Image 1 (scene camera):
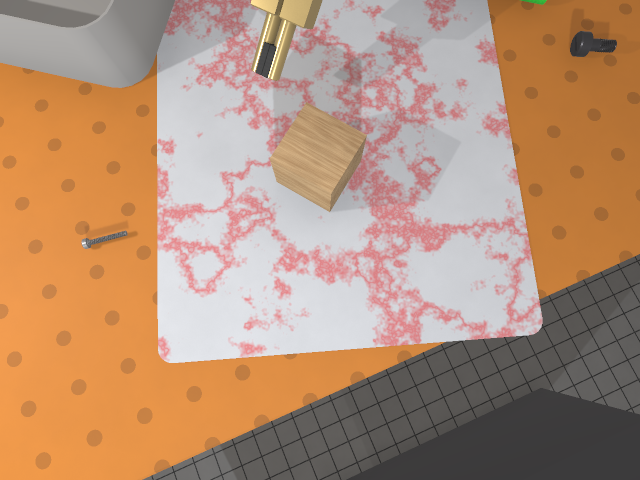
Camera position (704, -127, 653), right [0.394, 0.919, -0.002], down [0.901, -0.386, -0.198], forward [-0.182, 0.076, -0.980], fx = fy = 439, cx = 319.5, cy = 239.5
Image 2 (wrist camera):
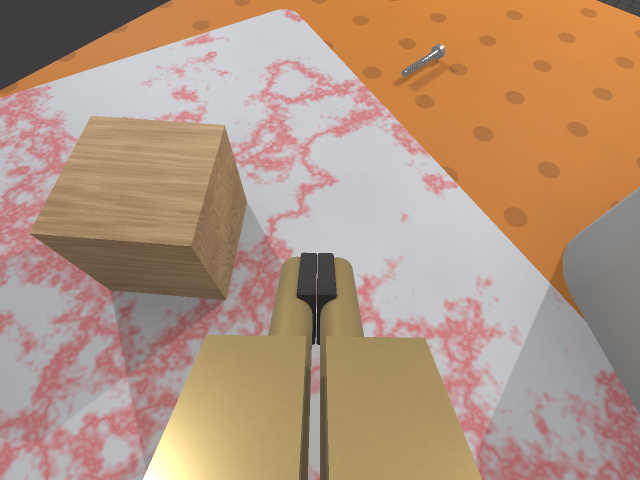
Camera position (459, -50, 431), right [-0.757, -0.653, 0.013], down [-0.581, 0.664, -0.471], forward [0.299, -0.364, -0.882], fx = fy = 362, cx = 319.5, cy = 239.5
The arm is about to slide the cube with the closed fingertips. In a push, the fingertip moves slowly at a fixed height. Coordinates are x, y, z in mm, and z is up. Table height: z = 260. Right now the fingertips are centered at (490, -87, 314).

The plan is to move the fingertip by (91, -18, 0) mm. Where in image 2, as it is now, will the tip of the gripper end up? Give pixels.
(188, 121)

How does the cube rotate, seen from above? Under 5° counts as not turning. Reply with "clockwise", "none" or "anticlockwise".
anticlockwise
